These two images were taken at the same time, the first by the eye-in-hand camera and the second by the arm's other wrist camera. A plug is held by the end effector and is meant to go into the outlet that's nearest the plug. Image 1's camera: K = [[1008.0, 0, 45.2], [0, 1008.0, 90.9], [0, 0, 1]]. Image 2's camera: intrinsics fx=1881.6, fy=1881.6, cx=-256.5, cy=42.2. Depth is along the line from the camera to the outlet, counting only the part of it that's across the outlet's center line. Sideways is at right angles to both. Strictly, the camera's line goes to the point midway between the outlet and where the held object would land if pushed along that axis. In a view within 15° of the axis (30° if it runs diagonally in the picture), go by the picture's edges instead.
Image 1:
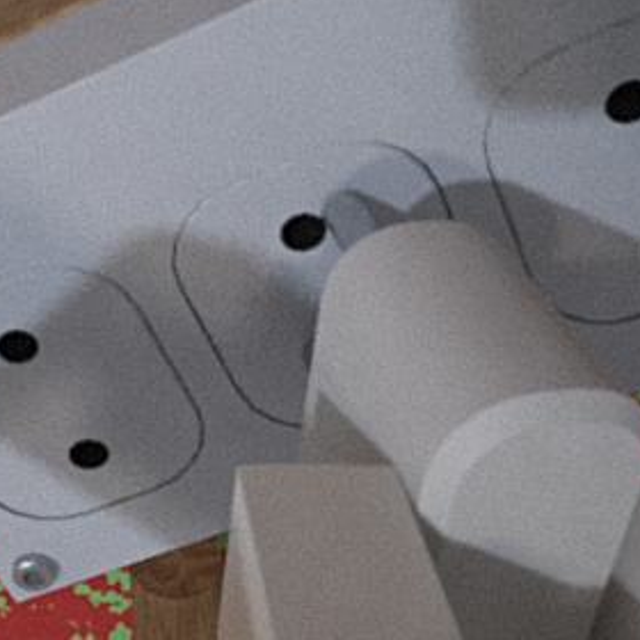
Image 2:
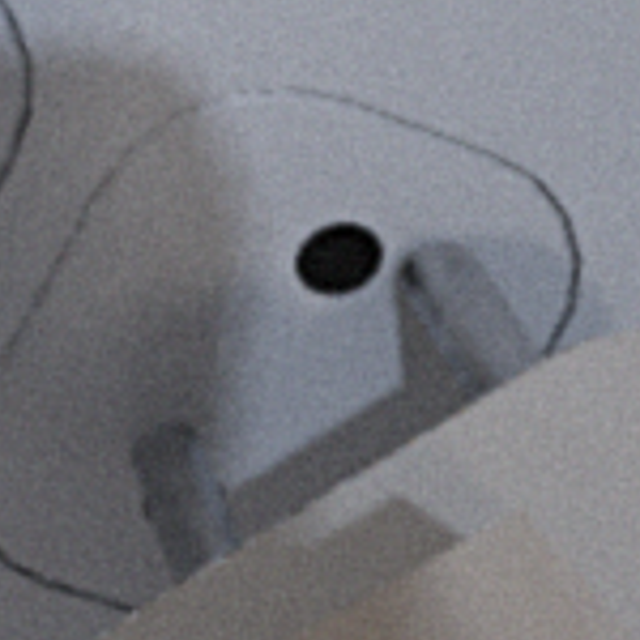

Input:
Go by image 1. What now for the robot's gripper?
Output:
Tilt the plug's rear end 6° left and 3° to the near side, pivoting on its tip. Twist it 27° counterclockwise, as seen from its rear end. Move the plug 3.3 mm to the far side. Then push it straight in.

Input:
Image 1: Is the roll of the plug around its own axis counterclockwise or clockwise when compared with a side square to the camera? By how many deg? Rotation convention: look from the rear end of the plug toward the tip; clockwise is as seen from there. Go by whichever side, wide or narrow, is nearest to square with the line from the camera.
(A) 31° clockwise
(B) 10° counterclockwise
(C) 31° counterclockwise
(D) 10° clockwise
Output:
A

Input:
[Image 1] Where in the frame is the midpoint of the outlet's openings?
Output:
(333, 295)

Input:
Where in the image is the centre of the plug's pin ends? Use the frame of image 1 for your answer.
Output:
(328, 280)

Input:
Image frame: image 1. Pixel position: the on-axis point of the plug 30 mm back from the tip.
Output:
(454, 497)

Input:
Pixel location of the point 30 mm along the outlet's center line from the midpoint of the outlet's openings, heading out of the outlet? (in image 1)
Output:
(419, 512)

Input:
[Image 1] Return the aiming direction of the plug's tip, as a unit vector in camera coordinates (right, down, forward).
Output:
[-0.10, -0.44, 0.89]

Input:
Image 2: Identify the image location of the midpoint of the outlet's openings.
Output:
(259, 384)

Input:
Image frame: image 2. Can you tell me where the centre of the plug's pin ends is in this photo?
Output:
(295, 356)

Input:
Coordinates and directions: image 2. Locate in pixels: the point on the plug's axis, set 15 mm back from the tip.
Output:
(391, 547)

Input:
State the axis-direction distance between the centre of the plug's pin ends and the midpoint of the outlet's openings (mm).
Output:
1.3 mm

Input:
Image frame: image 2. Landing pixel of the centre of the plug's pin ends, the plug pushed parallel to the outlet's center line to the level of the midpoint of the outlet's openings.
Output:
(289, 343)

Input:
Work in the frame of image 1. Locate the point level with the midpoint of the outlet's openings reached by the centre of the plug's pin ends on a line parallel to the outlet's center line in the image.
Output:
(325, 273)

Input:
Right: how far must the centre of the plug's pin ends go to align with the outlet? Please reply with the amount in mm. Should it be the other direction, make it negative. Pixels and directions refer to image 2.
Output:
-2.6

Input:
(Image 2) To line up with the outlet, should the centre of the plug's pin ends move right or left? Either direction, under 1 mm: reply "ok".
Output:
left

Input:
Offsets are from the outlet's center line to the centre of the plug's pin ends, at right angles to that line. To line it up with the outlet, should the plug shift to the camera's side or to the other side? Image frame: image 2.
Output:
the other side

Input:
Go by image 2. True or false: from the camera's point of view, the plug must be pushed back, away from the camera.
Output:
True
